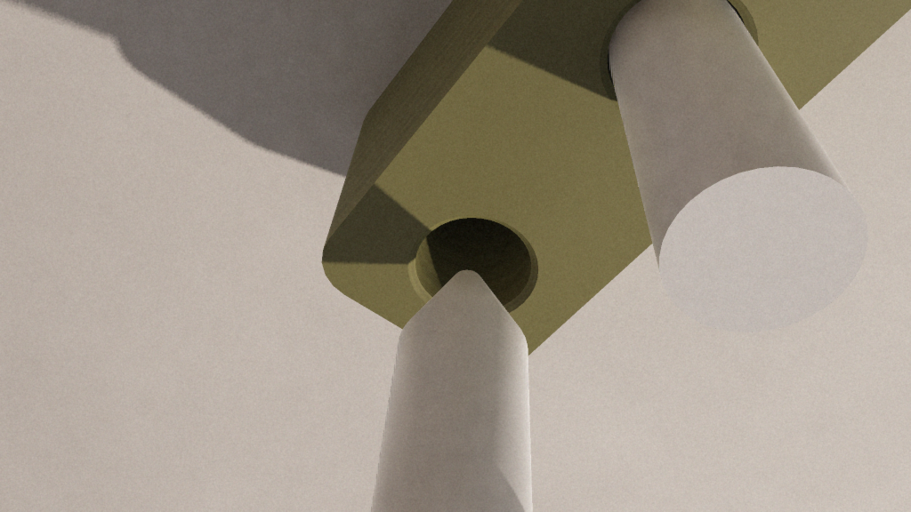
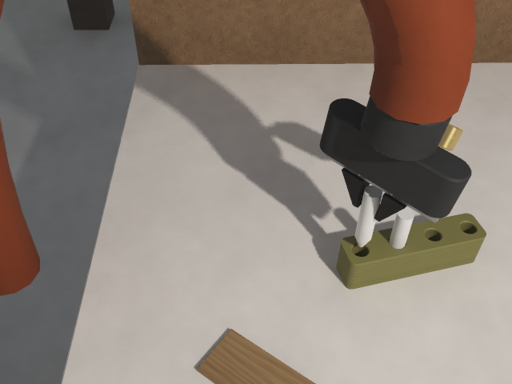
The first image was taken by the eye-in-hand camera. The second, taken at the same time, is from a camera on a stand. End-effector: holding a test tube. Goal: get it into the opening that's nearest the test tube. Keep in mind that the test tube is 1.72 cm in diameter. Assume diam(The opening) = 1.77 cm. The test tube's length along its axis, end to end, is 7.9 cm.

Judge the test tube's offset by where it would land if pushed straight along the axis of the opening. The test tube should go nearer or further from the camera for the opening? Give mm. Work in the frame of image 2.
Nearer, 1.4 mm.
